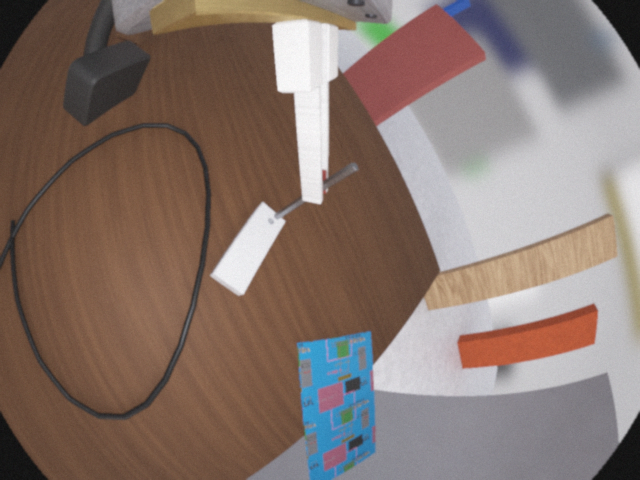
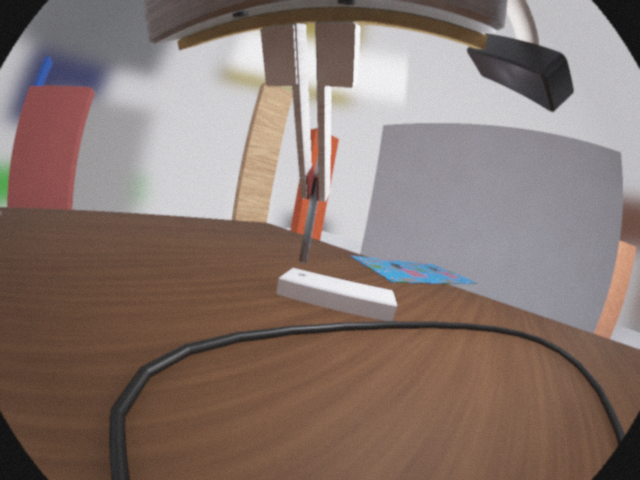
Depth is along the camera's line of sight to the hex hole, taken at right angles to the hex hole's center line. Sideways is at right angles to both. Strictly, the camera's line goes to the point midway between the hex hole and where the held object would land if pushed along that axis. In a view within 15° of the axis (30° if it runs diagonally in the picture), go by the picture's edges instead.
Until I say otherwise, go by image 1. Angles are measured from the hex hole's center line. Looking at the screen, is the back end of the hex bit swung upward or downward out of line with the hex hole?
downward
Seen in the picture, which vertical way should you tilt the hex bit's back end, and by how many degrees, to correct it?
Up, 2°
